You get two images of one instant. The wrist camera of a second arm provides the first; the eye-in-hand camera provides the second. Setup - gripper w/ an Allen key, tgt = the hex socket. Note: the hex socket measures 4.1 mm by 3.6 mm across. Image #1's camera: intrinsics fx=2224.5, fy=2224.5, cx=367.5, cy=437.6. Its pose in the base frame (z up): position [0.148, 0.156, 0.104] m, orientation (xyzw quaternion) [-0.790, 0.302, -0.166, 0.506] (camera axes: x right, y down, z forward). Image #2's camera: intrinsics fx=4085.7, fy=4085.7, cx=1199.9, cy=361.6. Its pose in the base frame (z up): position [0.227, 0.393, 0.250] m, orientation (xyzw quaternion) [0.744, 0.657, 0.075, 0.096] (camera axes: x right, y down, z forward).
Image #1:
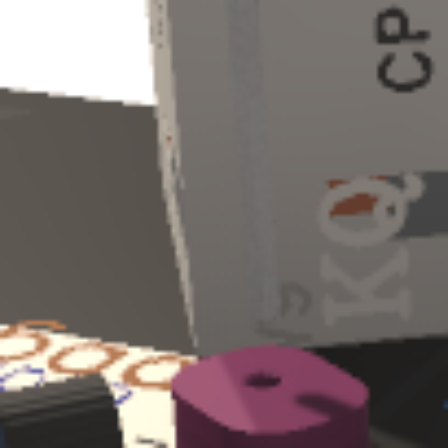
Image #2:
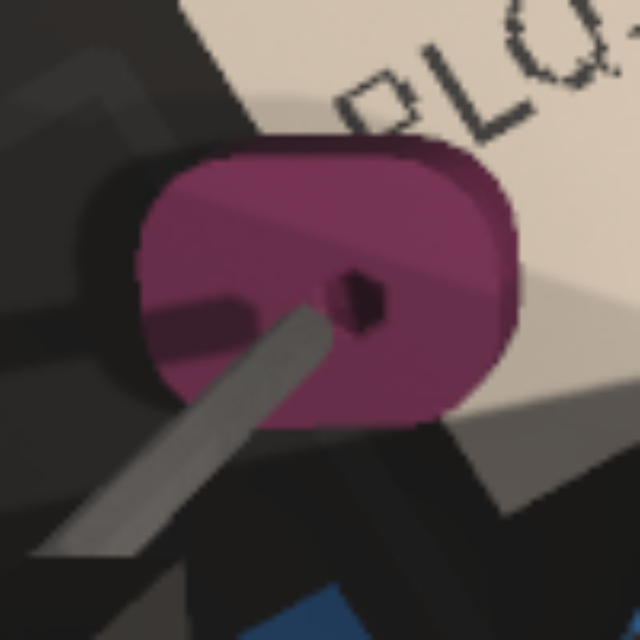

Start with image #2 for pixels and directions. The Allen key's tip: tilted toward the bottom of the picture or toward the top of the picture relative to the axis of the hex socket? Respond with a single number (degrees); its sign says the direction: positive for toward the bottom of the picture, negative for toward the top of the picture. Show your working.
Tip at (306, 333)
30 mm back along its center line: (174, 464)
If it were straight, that would be at (175, 467)
The difference has a component of 3.3 px toward the top of the picture
At about 18.52 px/mm, that's 3.3 / 18.52 = 0.2 mm
Its back end leans asin(0.2 / 30) = 0° that way
Answer: 0

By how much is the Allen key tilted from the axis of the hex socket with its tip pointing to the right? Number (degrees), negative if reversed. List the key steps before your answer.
Tip at (306, 333)
30 mm back along its center line: (174, 464)
If it were straight, that would be at (175, 467)
The difference has a component of 0.8 px to the left
At about 19.09 px/mm, that's 0.8 / 19.09 = 0.0 mm
Its back end leans asin(0.0 / 30) = 0° that way
Answer: 0

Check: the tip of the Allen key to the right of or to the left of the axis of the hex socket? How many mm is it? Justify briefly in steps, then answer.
Tip at (306, 333), hex socket at (352, 304)
Gap along the axis ≈ 7.6 mm
Pushed straight in, it lands at (334, 304)
Its miss has a component of 18.0 px to the left
Scale that way ≈ 16.31 px/mm
Offset = 18.0 / 16.31 = 1.1 mm
Answer: Left, 1.1 mm
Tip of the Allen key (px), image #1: (265, 317)
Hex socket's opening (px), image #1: (264, 379)
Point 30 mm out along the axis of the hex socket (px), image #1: (245, 107)
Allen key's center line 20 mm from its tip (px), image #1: (251, 133)
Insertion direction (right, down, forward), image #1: [0.04, 0.90, 0.43]
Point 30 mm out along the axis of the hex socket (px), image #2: (232, 430)
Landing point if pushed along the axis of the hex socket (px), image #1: (269, 382)
